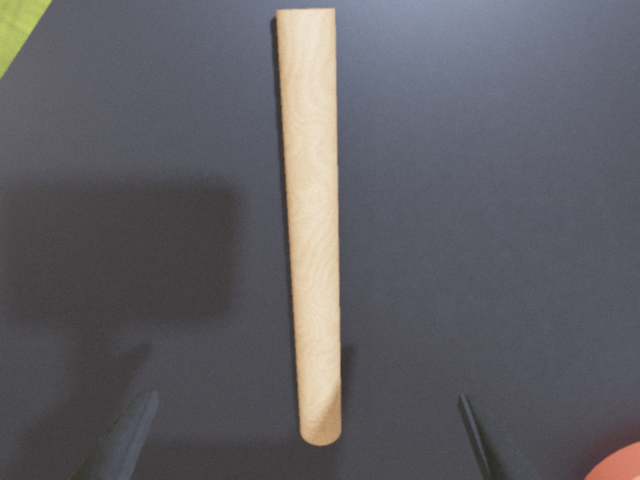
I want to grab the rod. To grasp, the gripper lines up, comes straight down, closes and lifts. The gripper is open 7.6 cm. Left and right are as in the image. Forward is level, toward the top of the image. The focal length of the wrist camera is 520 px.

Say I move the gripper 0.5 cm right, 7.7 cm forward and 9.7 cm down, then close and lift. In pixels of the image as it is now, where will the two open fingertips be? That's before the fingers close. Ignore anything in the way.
[217, 42] and [429, 46]

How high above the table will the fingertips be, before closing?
0.4 cm

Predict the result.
It's held firmly, and lifts cleanly.
